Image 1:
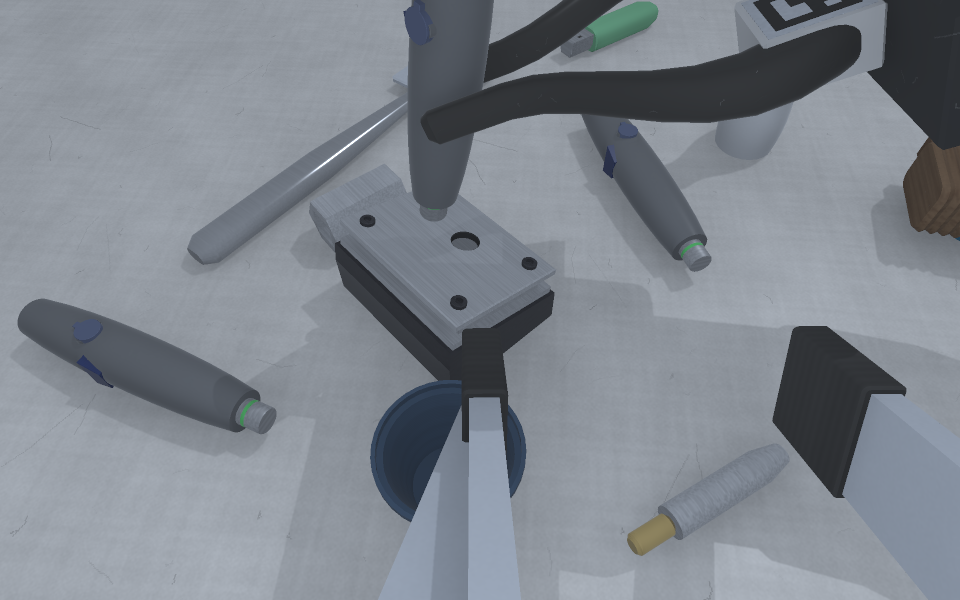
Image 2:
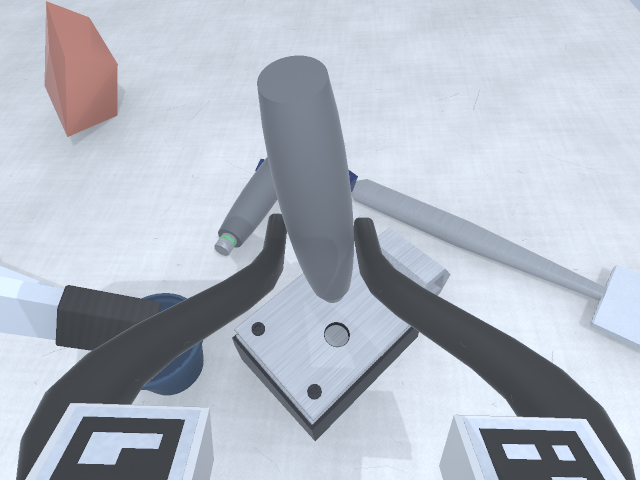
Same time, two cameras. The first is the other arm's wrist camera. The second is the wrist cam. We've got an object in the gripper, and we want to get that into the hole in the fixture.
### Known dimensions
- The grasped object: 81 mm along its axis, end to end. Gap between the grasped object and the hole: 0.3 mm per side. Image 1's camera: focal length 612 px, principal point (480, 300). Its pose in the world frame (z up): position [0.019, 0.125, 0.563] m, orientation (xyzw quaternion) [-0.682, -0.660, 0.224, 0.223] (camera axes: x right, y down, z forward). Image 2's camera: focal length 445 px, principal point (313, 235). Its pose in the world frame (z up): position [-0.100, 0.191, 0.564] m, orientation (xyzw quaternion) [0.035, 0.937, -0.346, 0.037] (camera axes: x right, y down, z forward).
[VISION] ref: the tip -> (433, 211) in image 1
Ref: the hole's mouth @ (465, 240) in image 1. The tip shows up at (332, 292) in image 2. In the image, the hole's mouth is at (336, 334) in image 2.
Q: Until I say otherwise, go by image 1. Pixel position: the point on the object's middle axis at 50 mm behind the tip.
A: (449, 39)
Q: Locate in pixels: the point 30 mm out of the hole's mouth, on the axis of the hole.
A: (480, 148)
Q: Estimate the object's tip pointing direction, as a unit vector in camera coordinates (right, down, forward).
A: [-0.13, 0.57, 0.81]
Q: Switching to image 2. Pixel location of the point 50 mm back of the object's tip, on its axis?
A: (314, 194)
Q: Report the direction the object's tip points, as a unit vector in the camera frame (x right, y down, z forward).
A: [0.12, 0.53, 0.84]
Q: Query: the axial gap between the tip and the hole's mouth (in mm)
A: 10.3 mm
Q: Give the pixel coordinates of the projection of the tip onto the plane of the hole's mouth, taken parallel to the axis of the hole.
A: (330, 305)
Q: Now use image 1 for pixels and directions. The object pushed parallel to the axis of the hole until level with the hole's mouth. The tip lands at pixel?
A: (430, 241)
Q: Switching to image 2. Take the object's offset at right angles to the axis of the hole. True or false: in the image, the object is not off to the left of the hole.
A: False
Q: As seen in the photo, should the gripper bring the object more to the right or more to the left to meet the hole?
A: It should bring it more to the right.
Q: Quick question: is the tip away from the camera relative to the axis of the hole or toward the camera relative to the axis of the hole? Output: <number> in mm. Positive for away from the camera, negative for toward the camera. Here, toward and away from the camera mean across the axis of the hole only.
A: 9.1
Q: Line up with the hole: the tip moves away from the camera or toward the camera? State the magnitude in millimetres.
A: toward, 9.1 mm
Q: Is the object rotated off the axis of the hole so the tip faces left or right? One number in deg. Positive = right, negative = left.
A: 9.3
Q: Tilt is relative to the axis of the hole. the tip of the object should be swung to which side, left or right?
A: left
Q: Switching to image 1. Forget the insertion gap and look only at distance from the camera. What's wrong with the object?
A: Too close to the camera.
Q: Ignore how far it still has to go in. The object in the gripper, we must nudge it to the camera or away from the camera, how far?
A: Away from the camera, 2.4 mm.
